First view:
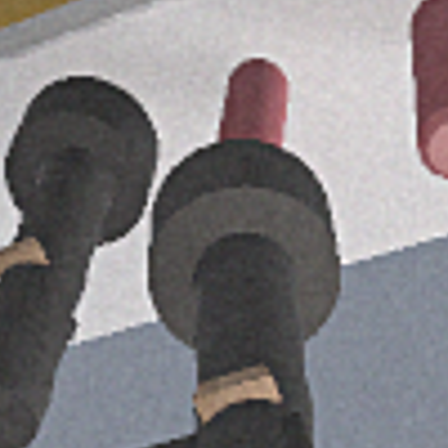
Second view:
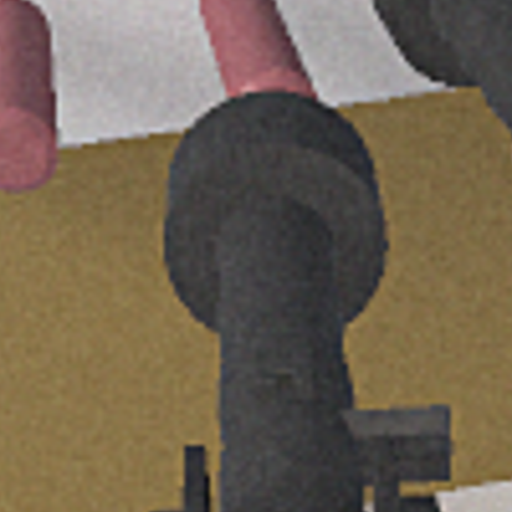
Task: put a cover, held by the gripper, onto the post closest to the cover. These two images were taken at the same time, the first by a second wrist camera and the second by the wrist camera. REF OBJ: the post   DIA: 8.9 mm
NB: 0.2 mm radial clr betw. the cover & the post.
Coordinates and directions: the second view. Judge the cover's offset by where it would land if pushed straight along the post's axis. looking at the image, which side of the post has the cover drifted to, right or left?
left

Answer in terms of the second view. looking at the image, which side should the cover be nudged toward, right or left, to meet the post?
right

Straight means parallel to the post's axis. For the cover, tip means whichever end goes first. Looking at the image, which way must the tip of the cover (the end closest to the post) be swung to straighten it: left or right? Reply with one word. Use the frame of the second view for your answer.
left

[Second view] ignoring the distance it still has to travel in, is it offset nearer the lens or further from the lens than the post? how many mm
further from the lens, 2.8 mm

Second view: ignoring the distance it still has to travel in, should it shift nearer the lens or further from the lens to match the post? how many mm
nearer the lens, 2.8 mm
